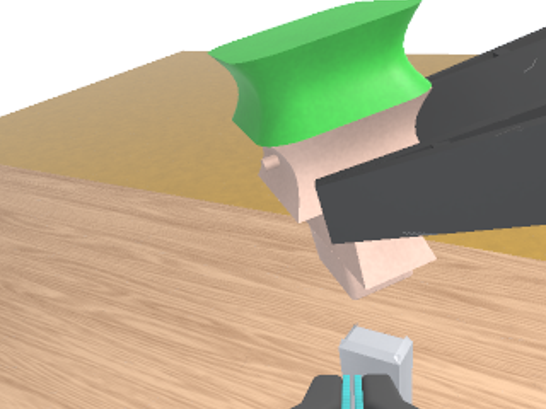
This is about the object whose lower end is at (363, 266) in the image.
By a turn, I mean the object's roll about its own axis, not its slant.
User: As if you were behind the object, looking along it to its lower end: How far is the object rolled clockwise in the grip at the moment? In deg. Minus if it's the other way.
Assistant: -19

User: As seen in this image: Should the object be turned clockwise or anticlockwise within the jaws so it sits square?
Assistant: Clockwise
